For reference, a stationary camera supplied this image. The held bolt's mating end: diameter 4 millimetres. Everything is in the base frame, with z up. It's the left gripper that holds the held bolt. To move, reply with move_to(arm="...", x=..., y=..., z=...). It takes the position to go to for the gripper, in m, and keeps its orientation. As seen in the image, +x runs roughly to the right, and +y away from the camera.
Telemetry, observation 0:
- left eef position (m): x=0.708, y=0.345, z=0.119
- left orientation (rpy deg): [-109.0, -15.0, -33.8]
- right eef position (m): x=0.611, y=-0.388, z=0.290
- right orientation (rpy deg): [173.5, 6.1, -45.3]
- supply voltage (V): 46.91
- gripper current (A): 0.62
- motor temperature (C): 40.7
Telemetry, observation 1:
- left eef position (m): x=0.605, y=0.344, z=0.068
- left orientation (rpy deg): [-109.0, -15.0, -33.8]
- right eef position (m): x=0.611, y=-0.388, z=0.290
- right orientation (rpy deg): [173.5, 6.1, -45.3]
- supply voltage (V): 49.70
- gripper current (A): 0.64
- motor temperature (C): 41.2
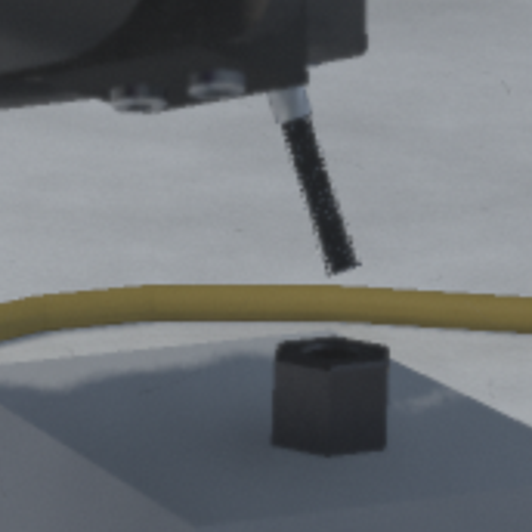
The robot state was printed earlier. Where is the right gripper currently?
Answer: x=0.611, y=-0.388, z=0.290
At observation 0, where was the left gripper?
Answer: x=0.708, y=0.345, z=0.119
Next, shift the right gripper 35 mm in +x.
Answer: move_to(arm="right", x=0.646, y=-0.388, z=0.290)
